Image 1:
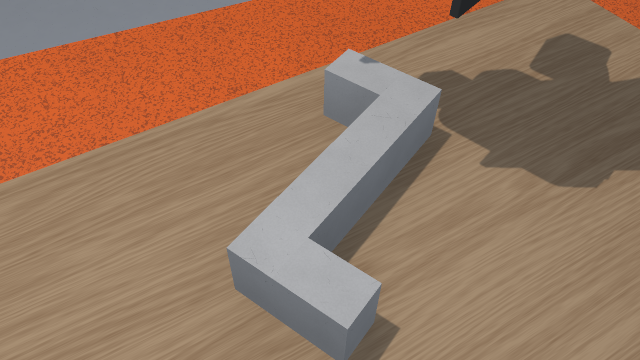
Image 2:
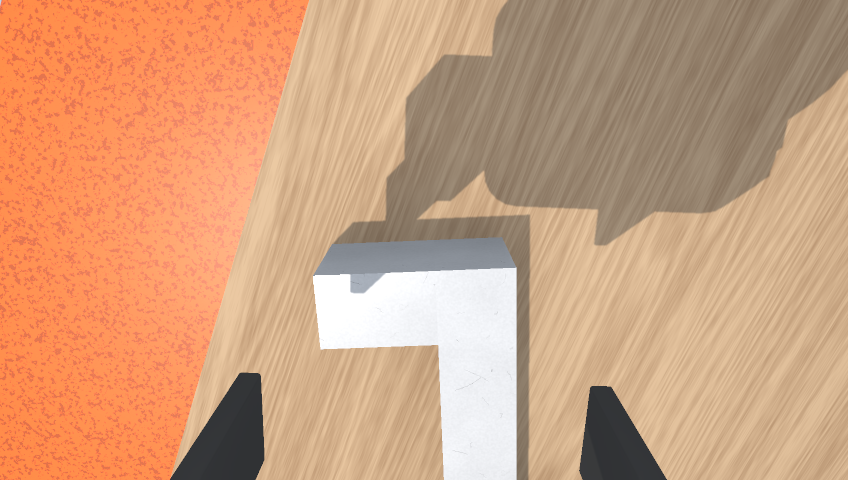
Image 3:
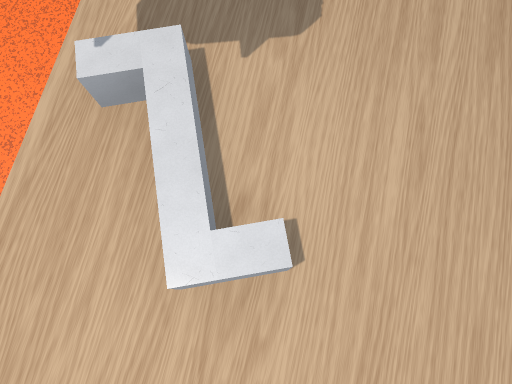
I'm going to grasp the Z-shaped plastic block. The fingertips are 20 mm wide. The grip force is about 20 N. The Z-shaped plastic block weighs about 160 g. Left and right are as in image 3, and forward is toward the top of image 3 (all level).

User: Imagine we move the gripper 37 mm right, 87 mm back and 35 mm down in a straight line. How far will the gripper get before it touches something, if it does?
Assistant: All the way
